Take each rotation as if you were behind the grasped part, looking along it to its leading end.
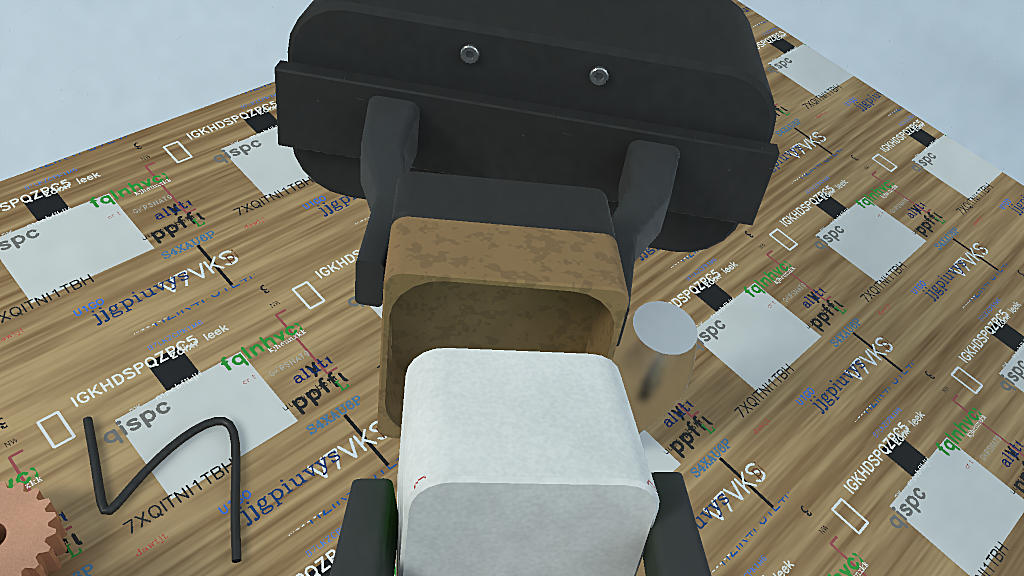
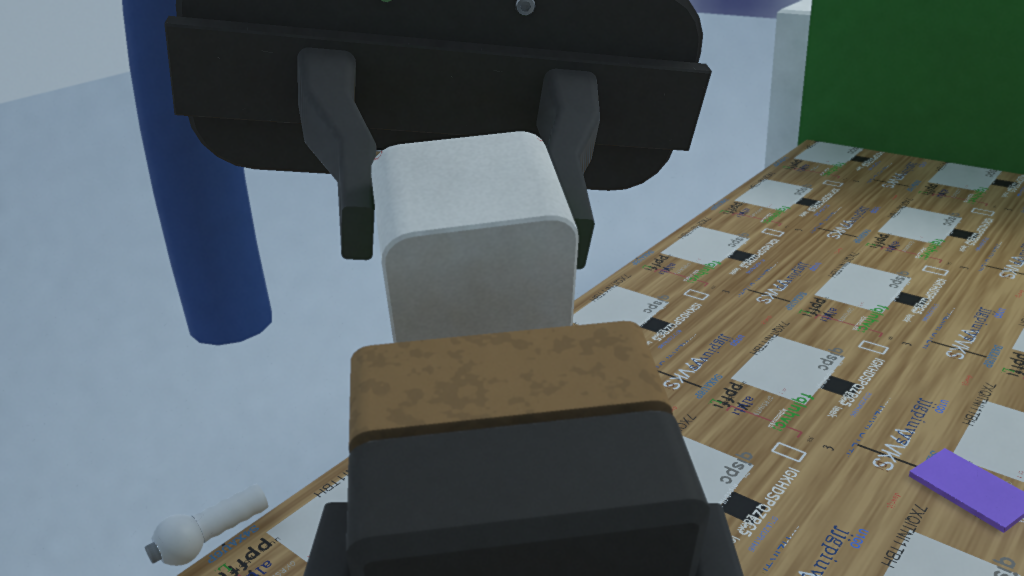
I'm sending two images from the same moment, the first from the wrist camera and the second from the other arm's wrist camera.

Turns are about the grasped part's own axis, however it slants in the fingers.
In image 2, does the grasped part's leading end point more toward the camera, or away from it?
Toward
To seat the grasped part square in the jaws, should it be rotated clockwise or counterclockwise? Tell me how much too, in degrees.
Counterclockwise, 9°
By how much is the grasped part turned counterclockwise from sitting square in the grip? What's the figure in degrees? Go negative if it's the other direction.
-9
